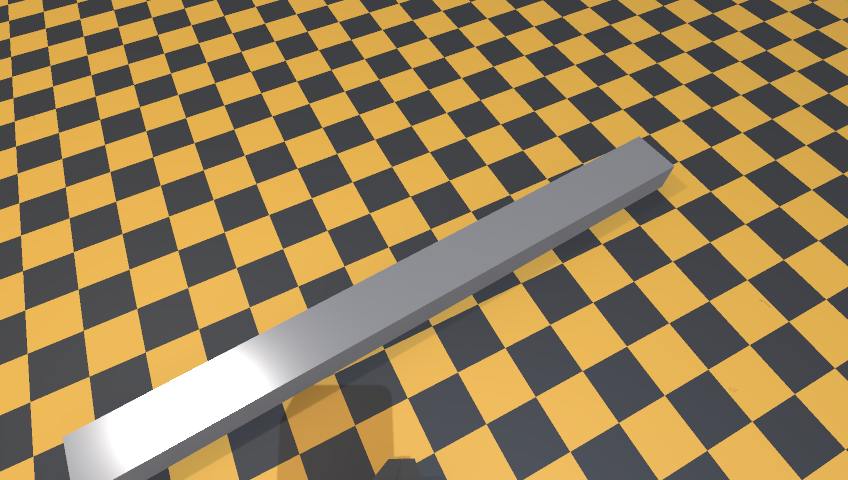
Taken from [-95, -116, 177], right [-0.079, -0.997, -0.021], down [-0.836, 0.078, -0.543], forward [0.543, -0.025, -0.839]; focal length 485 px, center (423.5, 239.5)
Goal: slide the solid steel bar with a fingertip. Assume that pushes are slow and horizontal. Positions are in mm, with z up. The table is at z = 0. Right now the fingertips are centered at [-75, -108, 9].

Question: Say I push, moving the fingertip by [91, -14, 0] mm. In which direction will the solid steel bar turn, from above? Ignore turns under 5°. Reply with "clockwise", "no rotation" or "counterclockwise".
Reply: no rotation
